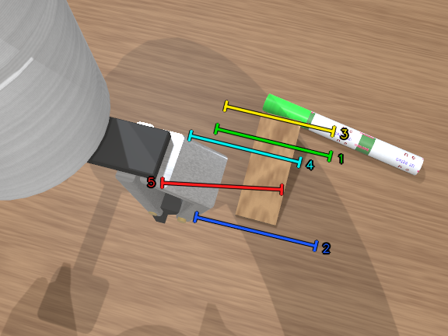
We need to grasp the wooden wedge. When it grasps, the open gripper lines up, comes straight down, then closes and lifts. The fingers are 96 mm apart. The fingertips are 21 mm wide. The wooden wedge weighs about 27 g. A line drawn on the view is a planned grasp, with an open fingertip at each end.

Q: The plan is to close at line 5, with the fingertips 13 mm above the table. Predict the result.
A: A finger hits the wooden wedge on the way in.
